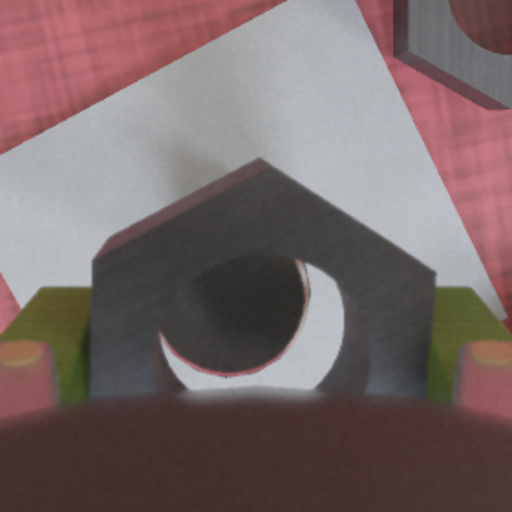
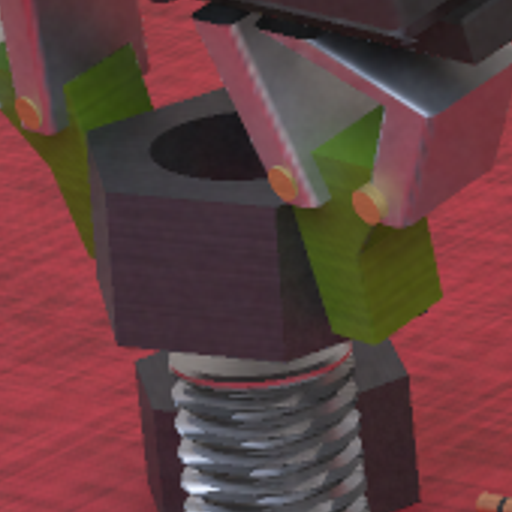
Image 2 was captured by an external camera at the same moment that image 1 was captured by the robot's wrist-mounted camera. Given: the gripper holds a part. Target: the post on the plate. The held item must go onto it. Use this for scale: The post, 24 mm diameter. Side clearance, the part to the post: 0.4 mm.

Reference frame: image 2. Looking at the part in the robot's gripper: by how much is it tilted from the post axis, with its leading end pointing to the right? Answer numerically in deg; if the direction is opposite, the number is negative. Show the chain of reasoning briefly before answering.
Leading end at x=259, y=297
20 mm back along its center line: x=249, y=147
If it were straight, that would be at x=244, y=145
The difference has a component of 5.3 px to the right
At about 8.1 px/mm, that's 5.3 / 8.1 = 0.7 mm
Its tail end leans asin(0.7 / 20) = 2° that way, so its leading end points to the left
Answer: -2
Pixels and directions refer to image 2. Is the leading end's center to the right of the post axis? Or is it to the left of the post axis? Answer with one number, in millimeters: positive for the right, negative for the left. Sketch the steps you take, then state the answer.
Leading end at x=259, y=297, post at x=259, y=345
Gap along the axis ≈ 7.7 mm
Pushed straight on, it lands at x=265, y=355
Its miss has a component of 5.0 px to the right
Scale that way ≈ 7.98 px/mm
Offset = 5.0 / 7.98 = 0.6 mm
Answer: 0.6
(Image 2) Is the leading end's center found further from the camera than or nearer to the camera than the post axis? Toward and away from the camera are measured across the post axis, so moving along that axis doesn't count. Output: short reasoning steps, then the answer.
Leading end at x=259, y=297, post at x=259, y=345
Gap along the axis ≈ 7.7 mm
Pushed straight on, it lands at x=265, y=355
Its miss has a component of 10.4 px nearer to the camera
Scale that way ≈ 2.71 px/mm
Offset = 10.4 / 2.71 = 3.8 mm
Answer: nearer
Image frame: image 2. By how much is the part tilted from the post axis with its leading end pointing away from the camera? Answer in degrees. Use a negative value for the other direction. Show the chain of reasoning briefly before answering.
If it were straight, the part would be seen about 71° from end-on
It's seen about 68° from end-on
Its tail end leans 71 - 68 = 3° nearer to the camera, so its leading end points further from the camera
Answer: 3
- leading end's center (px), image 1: x=252, y=323
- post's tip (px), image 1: x=228, y=298
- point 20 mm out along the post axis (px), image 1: x=223, y=330
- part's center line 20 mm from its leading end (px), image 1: x=261, y=362
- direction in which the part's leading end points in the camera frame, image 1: [-0.06, -0.19, 0.98]
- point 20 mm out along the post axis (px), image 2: x=244, y=195
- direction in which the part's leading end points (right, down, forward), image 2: [0.09, 0.95, 0.30]
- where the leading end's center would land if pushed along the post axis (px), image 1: x=252, y=311
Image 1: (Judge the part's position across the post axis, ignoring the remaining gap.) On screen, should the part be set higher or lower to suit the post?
higher
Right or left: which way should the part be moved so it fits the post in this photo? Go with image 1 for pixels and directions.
left
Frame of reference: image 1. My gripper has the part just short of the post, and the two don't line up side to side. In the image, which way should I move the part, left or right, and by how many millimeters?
Left, 3.4 mm
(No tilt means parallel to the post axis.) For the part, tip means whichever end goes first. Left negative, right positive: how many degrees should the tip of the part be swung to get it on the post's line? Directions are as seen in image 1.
3°
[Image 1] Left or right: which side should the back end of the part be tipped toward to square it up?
Left
